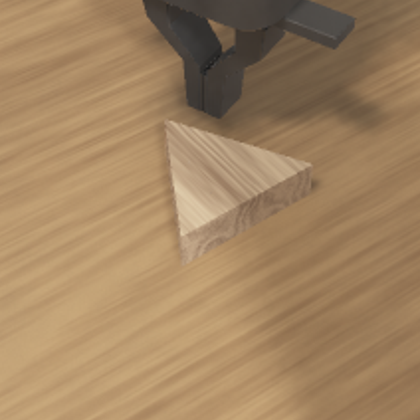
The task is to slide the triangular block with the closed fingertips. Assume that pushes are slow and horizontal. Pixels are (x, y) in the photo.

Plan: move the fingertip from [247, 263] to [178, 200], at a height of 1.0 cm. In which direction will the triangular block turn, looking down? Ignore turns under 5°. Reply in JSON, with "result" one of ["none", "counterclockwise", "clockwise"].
{"result": "clockwise"}
